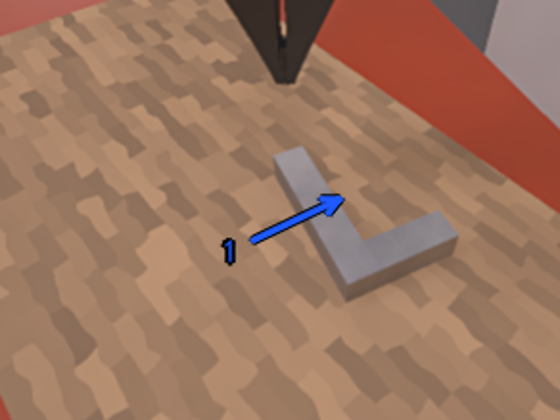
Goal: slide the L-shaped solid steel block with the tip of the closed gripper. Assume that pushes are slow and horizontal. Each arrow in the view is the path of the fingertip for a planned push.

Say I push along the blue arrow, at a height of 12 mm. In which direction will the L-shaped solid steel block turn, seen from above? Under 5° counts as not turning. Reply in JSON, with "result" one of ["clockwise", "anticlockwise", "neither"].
{"result": "clockwise"}
